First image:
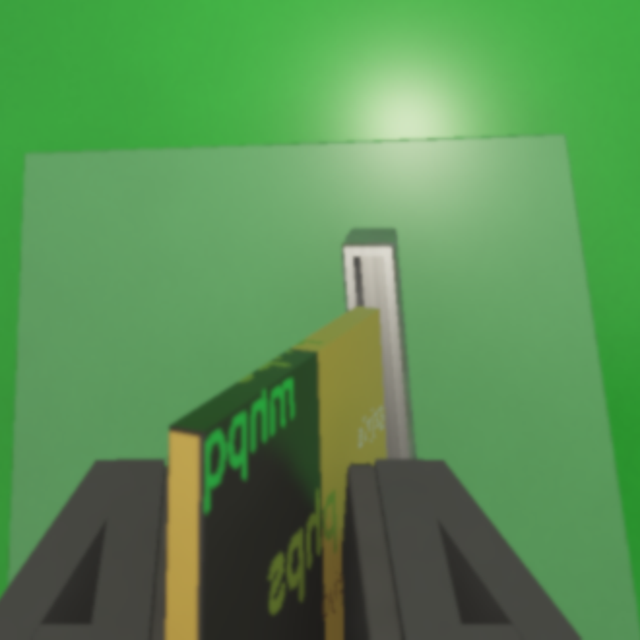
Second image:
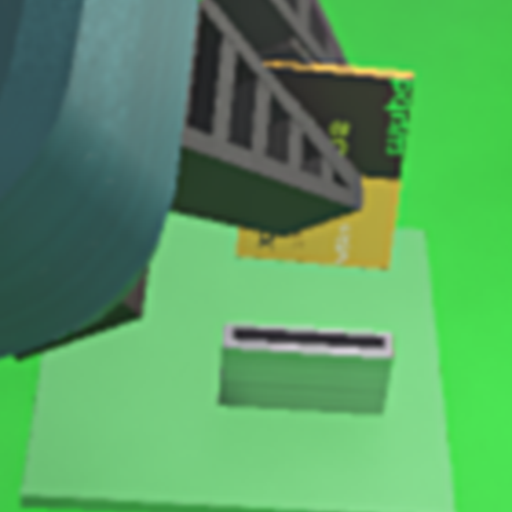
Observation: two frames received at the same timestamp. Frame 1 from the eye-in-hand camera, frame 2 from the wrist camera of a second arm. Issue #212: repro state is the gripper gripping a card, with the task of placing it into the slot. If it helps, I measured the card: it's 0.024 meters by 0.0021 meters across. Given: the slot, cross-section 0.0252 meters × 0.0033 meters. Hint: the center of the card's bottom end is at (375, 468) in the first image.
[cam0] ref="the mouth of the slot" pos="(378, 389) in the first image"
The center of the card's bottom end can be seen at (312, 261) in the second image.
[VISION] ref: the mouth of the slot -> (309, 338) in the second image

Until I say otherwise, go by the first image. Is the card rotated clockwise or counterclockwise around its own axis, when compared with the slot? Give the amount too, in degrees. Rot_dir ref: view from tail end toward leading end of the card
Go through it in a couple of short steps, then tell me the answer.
Across its leading end, its midline runs from (363, 465) to (388, 470)
Matched to the slot, that would run from (363, 466) to (388, 470)
So it's rolled about 2° clockwise
=> Clockwise, 2°

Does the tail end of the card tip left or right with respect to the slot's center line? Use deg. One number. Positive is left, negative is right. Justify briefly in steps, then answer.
Leading end at (375, 468)
20 mm back along its center line: (280, 592)
If it were straight, that would be at (362, 608)
The difference has a component of 85.3 px left
At about 17.58 px/mm, that's 85.3 / 17.58 = 4.9 mm
Its tail end leans asin(4.9 / 20) = 14° that way, so its leading end points right
=> 14

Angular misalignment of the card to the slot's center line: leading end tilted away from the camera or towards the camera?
Towards

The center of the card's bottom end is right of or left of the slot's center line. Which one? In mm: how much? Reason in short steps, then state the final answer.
Leading end at (375, 468), slot at (378, 389)
Gap along the axis ≈ 16.5 mm
Pushed straight in, it lands at (381, 402)
Its miss has a component of 4.5 px right
Scale that way ≈ 10.19 px/mm
Offset = 4.5 / 10.19 = 0.4 mm
=> Right, 0.4 mm

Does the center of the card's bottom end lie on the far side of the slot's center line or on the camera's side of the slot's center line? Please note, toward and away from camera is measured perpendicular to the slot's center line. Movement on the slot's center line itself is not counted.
Far side

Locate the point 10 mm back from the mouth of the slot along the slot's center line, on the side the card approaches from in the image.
(374, 424)

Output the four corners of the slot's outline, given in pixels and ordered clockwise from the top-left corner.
(352, 256), (383, 255), (407, 537), (373, 535)

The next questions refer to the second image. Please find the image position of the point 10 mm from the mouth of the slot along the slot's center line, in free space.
(315, 292)

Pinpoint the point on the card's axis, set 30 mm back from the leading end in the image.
(332, 81)

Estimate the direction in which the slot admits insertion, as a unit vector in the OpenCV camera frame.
[-0.09, 0.79, 0.61]

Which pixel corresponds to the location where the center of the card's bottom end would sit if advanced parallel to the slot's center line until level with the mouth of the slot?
(302, 338)

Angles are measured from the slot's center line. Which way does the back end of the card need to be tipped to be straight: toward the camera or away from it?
The back end needs to be tipped toward the camera.
